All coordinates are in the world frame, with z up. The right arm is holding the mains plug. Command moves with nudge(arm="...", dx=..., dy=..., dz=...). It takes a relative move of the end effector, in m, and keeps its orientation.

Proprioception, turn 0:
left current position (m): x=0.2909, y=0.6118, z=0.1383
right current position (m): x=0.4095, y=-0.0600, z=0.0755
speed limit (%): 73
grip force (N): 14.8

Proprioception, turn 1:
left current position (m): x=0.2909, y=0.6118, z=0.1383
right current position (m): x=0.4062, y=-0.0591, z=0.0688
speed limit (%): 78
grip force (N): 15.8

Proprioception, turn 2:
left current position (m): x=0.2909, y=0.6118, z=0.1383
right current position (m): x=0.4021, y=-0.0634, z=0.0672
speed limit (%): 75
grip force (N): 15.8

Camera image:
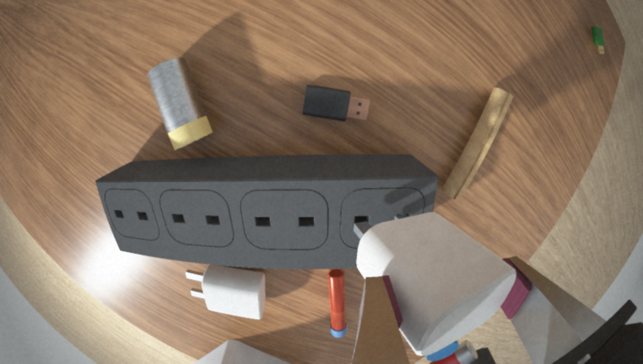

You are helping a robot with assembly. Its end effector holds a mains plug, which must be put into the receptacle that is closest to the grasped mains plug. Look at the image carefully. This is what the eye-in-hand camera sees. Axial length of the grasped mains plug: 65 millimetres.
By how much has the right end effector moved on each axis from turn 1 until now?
x=-0.0041, y=-0.0043, z=-0.0016
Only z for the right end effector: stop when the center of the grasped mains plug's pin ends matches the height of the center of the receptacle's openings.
nudge(arm="right", dx=0.0000, dy=0.0000, dz=-0.0049)
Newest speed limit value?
75%
